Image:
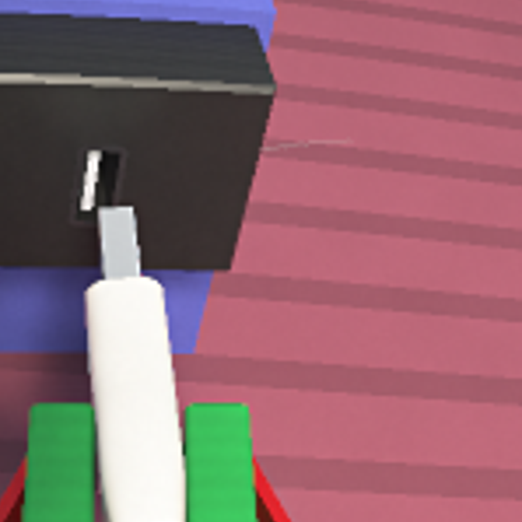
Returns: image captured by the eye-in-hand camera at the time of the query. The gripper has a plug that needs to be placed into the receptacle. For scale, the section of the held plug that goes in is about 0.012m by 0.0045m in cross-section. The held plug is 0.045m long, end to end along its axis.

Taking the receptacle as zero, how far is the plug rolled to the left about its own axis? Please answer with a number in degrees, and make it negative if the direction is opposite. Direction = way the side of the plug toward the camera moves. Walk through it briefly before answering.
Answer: Across its tip, its midline runs from [98, 235] to [132, 233]
Matched to the receptacle, that would run from [98, 234] to [132, 235]
So it's rolled about 9° to the left
Answer: 9
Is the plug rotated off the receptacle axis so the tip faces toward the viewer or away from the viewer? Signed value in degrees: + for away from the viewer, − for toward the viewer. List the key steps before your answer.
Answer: Tip at [115, 234]
30 mm back along its center line: [136, 436]
If it were straight, that would be at [143, 408]
The difference has a component of 30.9 px away from the viewer
At about 5.47 px/mm, that's 30.9 / 5.47 = 5.6 mm
Its back end leans asin(5.6 / 30) = 11° that way, so its tip points toward the viewer
Answer: -11
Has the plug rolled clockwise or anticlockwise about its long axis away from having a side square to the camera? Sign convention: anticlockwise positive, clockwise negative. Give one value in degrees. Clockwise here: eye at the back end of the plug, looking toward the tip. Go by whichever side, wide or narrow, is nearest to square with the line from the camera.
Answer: -3
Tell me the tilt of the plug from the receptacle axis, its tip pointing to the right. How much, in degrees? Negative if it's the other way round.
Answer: 2
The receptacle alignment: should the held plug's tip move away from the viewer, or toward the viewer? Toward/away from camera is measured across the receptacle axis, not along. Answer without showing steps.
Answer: Toward
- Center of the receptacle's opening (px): [97, 187]
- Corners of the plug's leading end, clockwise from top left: [97, 207], [133, 204], [132, 260], [99, 262]
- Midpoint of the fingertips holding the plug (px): [139, 426]
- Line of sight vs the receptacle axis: 40°
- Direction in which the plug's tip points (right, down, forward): [-0.09, -0.87, 0.49]
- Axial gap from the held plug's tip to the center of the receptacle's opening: 8.1 mm
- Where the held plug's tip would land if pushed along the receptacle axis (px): [109, 195]
